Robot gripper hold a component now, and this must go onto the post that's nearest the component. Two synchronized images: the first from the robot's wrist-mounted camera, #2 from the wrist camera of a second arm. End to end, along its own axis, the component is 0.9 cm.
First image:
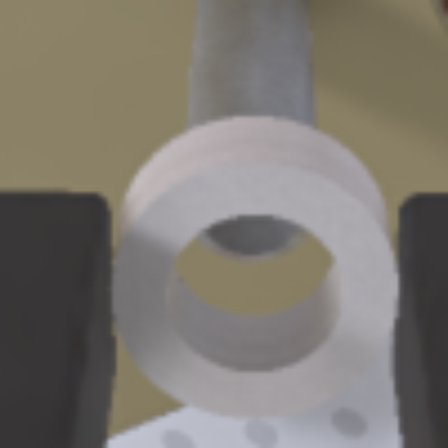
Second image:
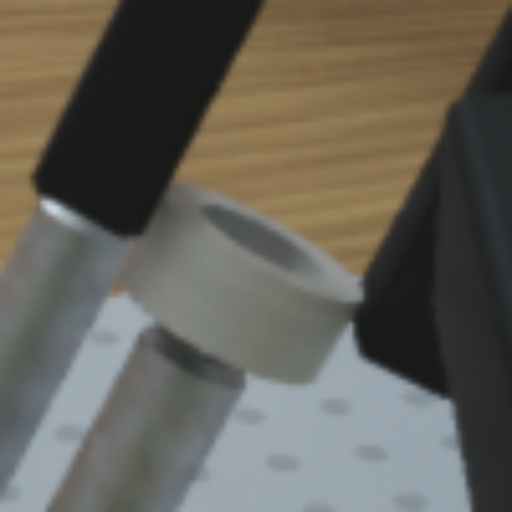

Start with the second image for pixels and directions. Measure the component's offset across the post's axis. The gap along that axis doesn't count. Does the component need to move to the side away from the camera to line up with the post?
Yes
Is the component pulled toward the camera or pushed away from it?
pulled
